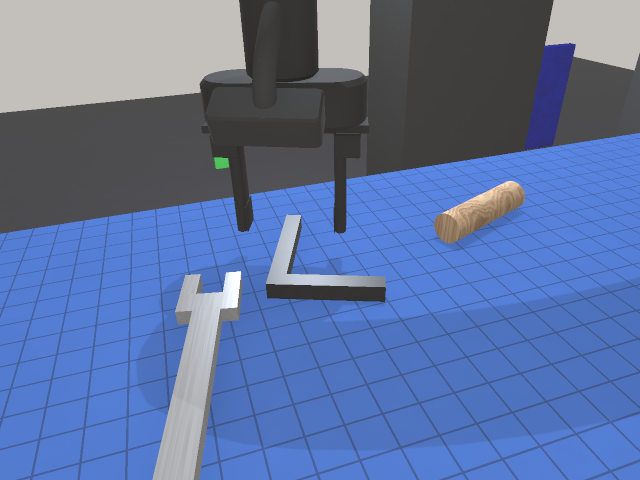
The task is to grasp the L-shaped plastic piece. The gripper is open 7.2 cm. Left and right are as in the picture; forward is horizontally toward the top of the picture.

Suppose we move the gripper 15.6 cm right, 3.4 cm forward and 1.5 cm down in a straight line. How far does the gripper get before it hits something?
About 9.3 cm
